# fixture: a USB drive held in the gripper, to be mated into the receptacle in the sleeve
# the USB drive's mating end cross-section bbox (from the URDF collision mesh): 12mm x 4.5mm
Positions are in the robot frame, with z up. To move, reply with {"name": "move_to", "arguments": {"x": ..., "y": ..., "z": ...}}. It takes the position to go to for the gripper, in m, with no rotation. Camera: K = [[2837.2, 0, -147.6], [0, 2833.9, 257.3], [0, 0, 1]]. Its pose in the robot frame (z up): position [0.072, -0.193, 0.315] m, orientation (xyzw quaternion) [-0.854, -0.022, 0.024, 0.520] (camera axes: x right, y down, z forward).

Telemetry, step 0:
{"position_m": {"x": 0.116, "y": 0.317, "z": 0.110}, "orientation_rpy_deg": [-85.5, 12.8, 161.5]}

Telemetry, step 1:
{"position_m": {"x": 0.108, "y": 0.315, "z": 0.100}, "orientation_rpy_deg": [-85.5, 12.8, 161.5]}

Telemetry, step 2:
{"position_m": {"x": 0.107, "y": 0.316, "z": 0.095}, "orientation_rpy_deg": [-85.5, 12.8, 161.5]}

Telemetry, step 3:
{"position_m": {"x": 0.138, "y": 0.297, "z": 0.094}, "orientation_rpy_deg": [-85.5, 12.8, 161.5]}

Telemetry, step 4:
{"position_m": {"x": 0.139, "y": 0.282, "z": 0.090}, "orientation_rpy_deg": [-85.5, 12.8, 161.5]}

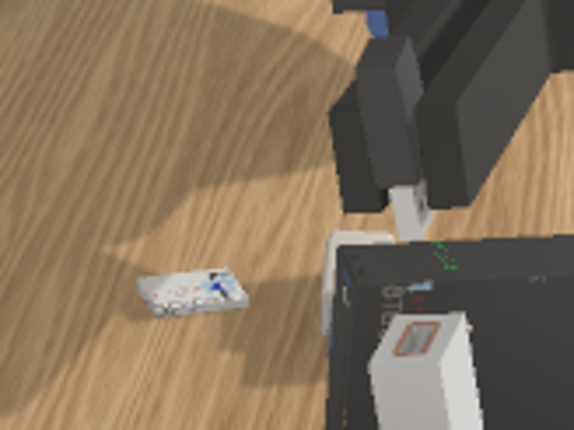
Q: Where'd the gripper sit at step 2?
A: {"x": 0.107, "y": 0.316, "z": 0.095}
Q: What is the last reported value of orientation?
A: [-85.5, 12.8, 161.5]
